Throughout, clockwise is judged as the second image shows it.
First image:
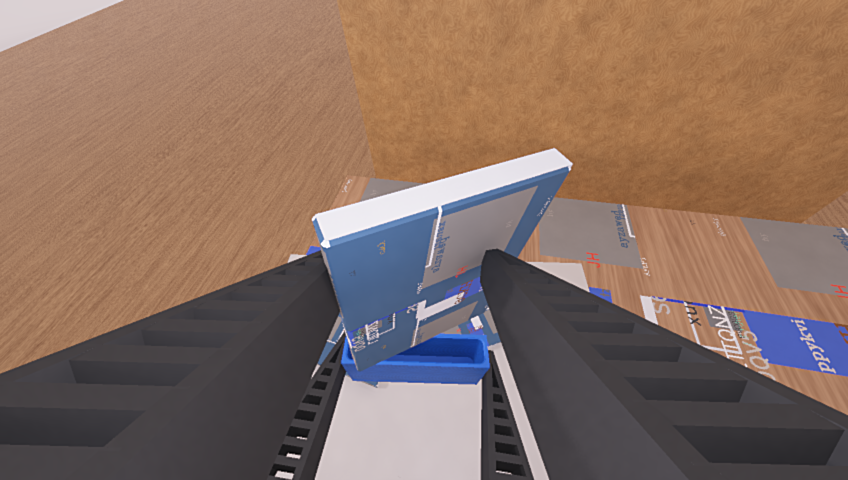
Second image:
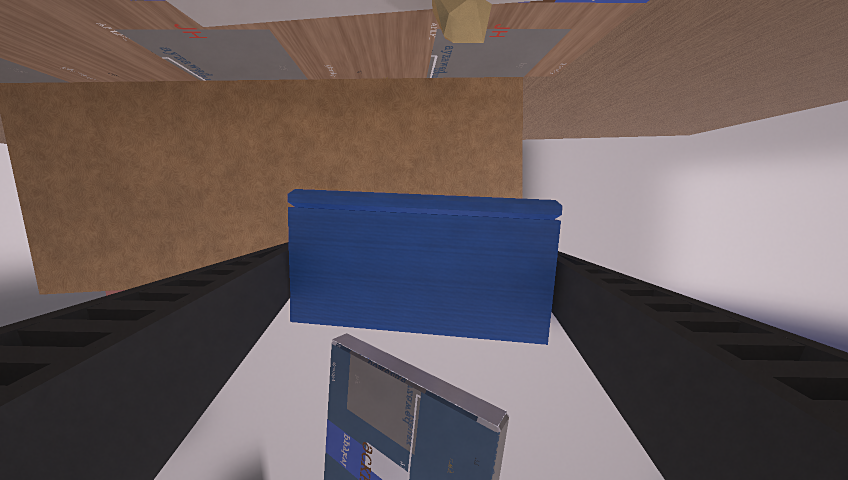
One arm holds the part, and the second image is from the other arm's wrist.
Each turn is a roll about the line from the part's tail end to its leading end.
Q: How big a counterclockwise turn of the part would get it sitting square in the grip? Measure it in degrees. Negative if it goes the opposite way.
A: 28

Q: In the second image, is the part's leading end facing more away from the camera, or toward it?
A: Toward

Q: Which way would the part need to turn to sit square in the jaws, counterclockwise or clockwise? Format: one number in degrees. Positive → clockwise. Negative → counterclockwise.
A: -28
